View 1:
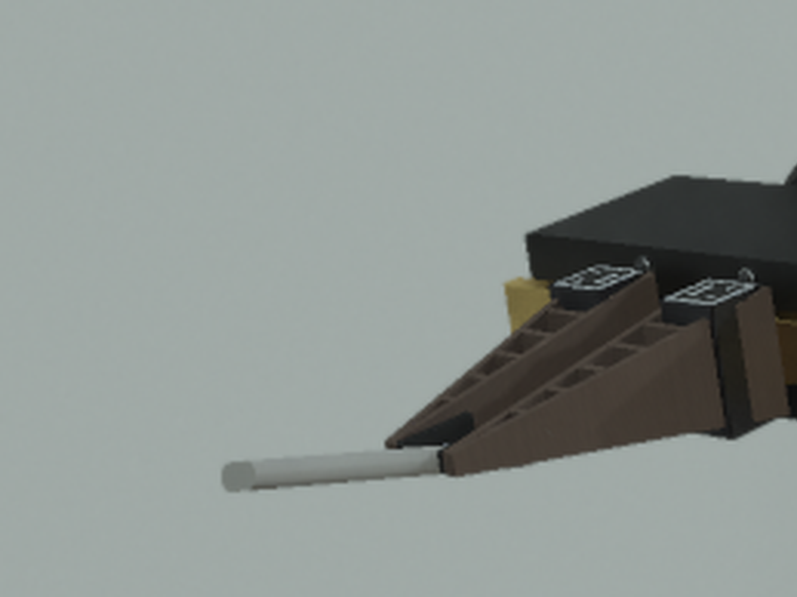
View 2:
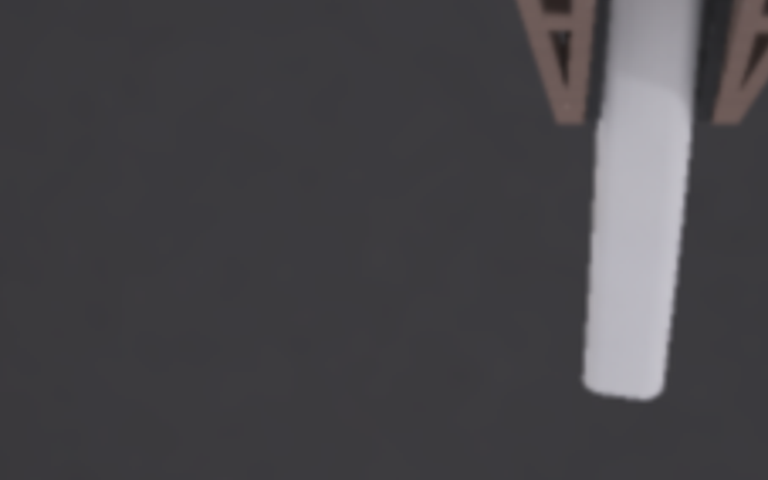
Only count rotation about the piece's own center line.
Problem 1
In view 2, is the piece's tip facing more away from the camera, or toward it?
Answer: Away
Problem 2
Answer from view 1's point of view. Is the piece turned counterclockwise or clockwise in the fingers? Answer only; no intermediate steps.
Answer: Counterclockwise
